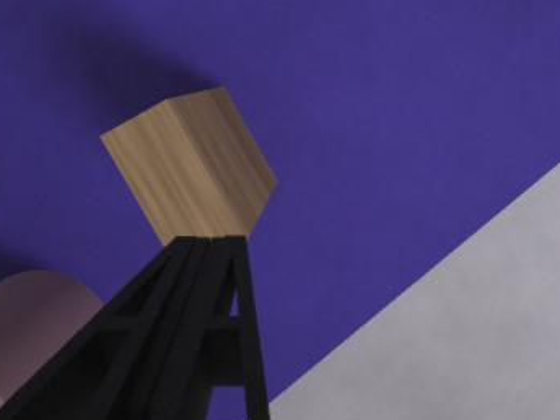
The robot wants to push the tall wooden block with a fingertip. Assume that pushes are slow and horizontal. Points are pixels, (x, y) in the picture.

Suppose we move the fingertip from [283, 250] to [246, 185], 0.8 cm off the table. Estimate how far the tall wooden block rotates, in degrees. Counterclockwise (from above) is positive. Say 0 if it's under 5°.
0
